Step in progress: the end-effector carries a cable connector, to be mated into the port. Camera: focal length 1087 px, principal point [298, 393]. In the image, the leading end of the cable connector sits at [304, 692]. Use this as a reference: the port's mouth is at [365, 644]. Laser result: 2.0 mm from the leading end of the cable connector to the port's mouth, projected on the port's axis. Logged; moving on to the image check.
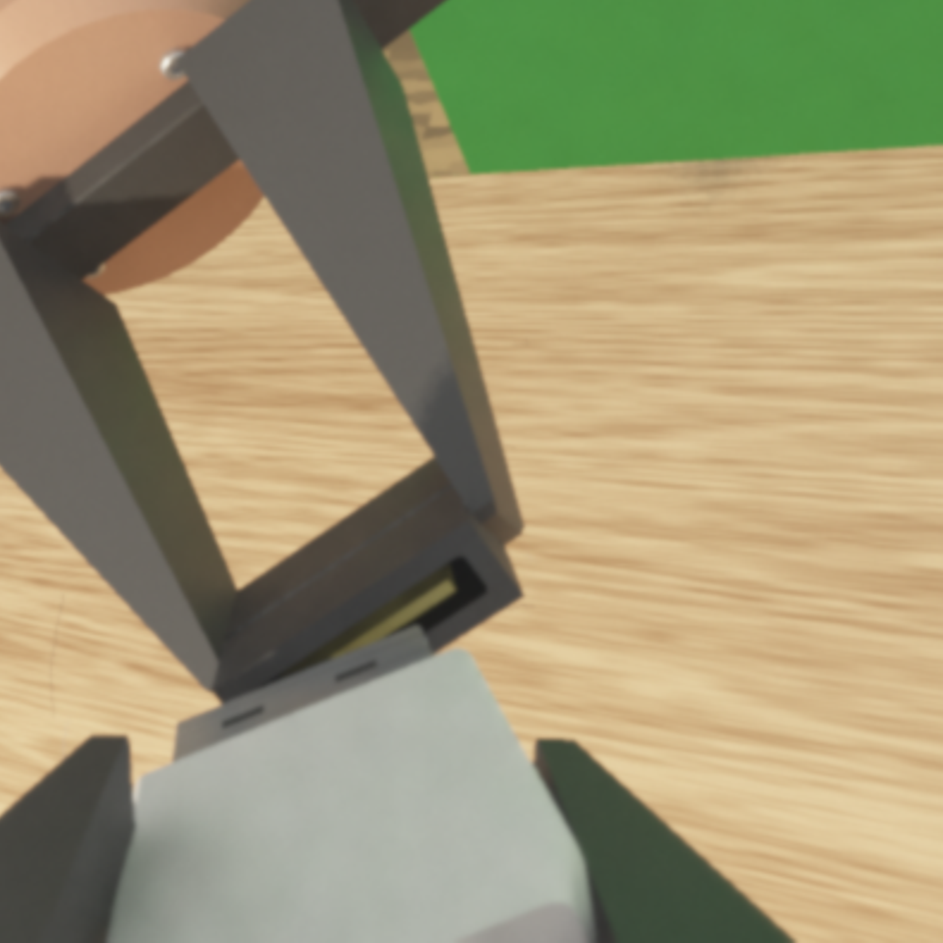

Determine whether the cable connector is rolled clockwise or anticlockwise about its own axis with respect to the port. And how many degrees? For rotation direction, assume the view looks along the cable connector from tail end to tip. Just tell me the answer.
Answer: Clockwise, 15 degrees
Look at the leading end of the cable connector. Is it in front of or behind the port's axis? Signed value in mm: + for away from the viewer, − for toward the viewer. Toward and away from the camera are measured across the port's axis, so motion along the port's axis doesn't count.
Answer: 5.0
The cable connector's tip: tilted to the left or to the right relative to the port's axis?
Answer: Left
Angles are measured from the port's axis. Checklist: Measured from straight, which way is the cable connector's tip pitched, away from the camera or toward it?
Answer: The tip is pitched 5° away from the camera.
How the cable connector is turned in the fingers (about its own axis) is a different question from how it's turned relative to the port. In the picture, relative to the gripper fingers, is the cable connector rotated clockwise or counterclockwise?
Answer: It's rotated counterclockwise.
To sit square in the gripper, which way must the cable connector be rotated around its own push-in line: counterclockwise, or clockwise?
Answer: It must be rotated clockwise, by 22 degrees.
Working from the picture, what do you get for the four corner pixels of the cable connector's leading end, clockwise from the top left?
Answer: [173, 722], [419, 623], [434, 661], [191, 760]
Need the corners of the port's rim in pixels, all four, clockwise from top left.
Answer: [244, 696], [462, 552], [490, 591], [272, 732]
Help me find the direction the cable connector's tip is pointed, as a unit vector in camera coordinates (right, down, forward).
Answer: [-0.06, -0.15, 0.99]
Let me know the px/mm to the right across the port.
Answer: 8.9
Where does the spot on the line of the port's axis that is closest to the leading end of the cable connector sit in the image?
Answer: [365, 653]
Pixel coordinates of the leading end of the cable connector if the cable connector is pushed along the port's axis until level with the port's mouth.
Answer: [305, 683]
